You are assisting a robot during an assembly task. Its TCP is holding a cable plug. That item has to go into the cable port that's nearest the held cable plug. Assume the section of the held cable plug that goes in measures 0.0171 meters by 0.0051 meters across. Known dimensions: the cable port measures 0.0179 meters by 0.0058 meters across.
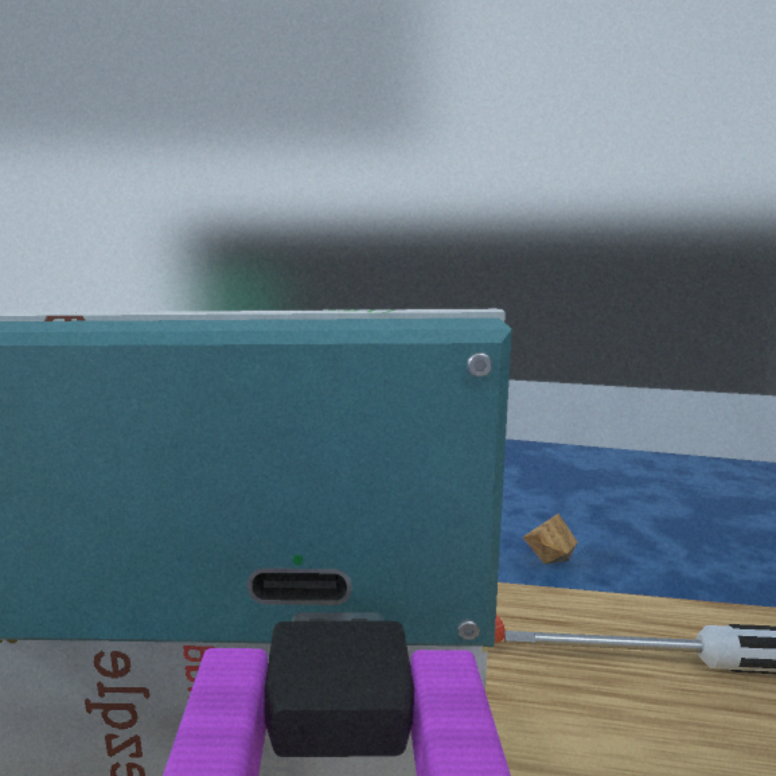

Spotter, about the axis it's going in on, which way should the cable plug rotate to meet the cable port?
Counterclockwise
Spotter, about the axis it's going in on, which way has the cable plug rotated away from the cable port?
Clockwise
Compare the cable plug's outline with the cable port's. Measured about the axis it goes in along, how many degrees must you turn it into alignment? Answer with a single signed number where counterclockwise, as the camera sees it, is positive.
+1.8 degrees
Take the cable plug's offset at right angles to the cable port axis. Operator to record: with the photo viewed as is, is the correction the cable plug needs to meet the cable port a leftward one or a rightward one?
Leftward
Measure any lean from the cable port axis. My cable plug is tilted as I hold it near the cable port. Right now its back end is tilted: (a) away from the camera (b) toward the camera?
b
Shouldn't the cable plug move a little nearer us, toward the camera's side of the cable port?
Yes
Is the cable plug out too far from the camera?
Yes
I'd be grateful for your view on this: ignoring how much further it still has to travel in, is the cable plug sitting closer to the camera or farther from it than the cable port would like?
farther
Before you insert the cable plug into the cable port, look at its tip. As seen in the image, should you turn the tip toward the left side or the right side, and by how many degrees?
The right side, 4.1 degrees
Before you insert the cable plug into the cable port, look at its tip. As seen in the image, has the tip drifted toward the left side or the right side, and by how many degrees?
The left side, 4.1 degrees
